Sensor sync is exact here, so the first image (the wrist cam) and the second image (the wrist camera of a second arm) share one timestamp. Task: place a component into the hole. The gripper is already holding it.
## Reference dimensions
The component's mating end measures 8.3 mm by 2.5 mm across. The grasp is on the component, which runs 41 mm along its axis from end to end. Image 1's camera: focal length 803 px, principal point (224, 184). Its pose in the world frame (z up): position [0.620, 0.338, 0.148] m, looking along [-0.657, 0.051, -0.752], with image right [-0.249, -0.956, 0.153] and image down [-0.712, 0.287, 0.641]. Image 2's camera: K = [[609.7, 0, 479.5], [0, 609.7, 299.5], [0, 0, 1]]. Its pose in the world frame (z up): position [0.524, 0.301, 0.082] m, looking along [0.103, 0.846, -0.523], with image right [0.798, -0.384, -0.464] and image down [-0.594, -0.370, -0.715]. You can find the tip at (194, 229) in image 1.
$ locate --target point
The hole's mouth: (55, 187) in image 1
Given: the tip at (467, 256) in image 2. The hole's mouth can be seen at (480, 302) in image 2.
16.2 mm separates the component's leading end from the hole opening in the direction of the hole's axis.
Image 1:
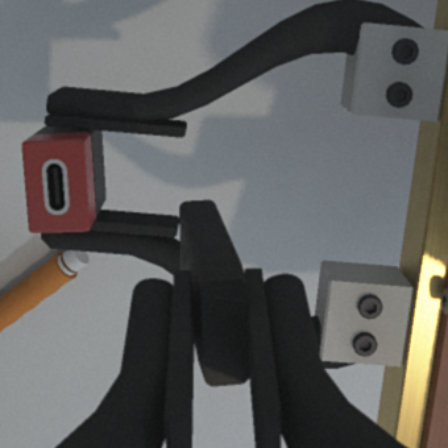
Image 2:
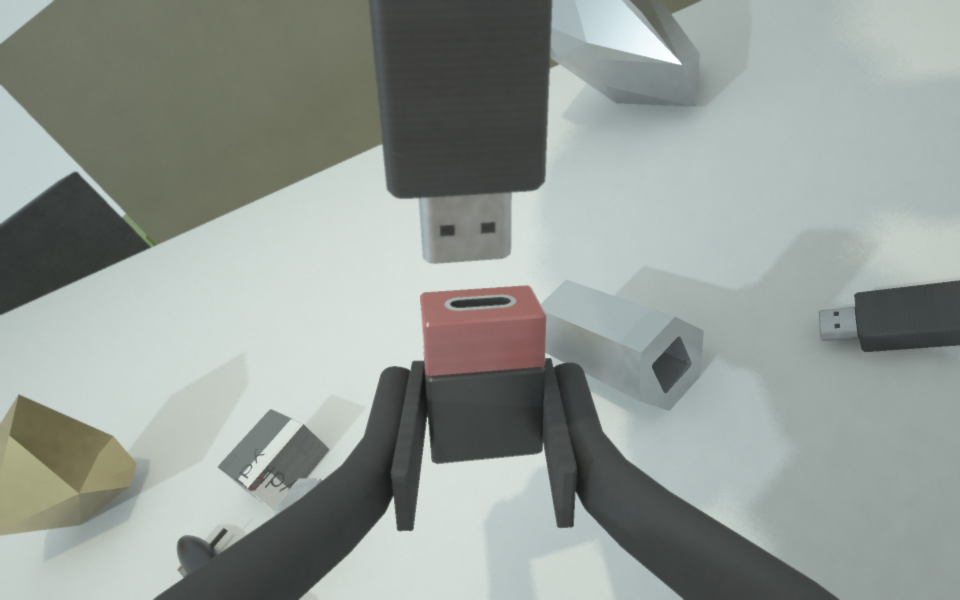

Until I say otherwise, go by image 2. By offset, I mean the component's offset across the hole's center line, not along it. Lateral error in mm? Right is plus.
-1.4 mm

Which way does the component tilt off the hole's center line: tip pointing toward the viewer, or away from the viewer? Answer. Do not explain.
Away

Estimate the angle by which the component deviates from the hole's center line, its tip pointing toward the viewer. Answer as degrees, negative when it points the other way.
-6

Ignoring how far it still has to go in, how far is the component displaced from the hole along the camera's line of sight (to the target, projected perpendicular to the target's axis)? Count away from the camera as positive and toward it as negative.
-25.3 mm

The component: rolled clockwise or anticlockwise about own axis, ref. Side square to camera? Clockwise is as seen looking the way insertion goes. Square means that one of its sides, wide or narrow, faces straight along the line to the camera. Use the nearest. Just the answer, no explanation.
Anticlockwise
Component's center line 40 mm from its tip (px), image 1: (224, 328)
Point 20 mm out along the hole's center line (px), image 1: (30, 215)
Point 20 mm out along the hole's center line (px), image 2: (477, 161)
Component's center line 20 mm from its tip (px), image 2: (460, 23)
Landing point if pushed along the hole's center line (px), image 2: (471, 402)
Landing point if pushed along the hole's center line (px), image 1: (196, 205)
